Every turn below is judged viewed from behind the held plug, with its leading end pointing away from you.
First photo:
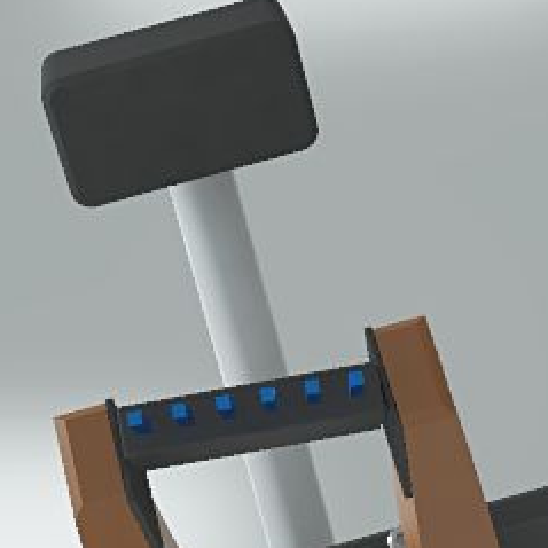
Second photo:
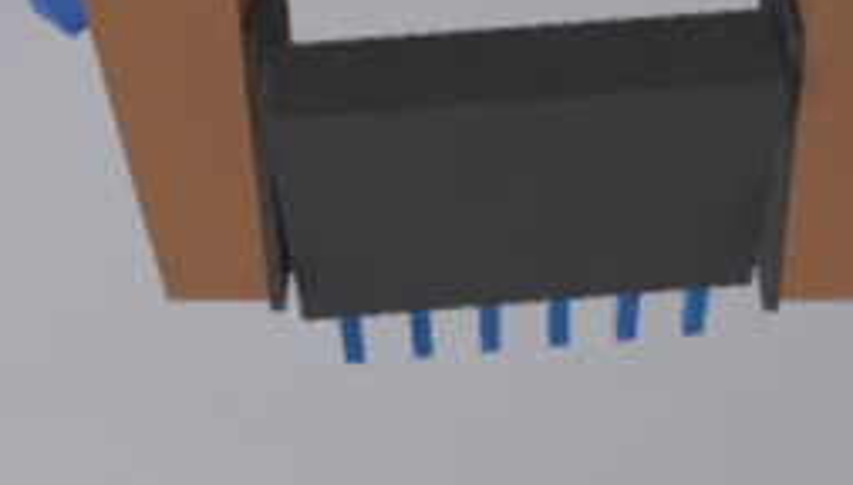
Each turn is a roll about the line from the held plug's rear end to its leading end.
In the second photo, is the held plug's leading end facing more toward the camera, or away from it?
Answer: away
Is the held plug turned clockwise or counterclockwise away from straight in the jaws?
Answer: counterclockwise
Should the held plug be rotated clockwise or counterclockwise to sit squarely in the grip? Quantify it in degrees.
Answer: clockwise, 5°
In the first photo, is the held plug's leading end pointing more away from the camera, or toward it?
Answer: toward
